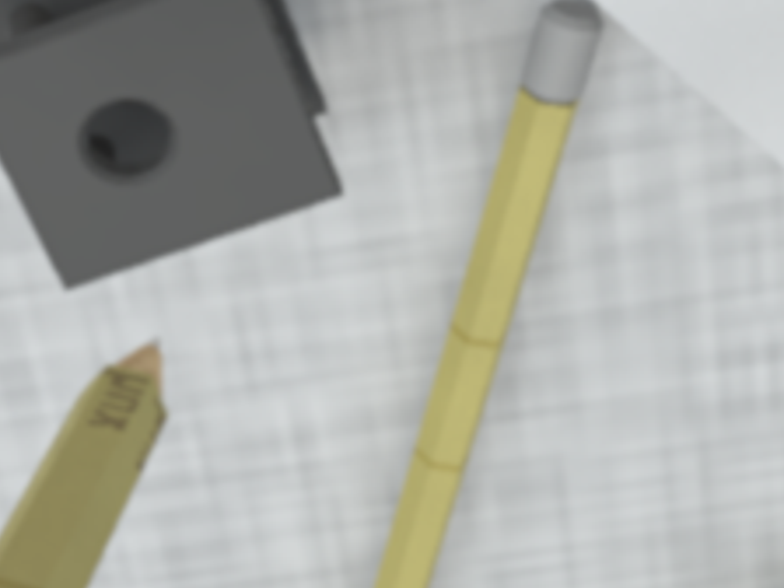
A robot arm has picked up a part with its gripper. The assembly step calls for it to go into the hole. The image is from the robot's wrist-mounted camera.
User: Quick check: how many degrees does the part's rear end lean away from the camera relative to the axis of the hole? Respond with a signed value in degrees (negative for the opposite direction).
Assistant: -10

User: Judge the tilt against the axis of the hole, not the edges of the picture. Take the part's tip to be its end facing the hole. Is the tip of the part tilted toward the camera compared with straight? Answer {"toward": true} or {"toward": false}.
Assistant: {"toward": false}

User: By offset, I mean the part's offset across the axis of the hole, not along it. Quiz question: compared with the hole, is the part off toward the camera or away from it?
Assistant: Toward it

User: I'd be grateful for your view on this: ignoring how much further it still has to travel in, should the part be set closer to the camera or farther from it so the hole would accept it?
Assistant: farther

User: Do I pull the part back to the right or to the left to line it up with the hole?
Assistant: left

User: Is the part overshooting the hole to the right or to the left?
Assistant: right

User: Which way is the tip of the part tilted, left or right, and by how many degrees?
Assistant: Right, 13 degrees

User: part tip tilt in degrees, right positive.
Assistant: 13
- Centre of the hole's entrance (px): (128, 142)
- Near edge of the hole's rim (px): (127, 103)
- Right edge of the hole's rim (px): (171, 141)
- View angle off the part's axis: 28°
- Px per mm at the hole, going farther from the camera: 8.4
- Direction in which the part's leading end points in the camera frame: [0.27, -0.32, 0.91]
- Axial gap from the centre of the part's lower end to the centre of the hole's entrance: 40 mm
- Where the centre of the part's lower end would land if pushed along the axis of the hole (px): (150, 118)
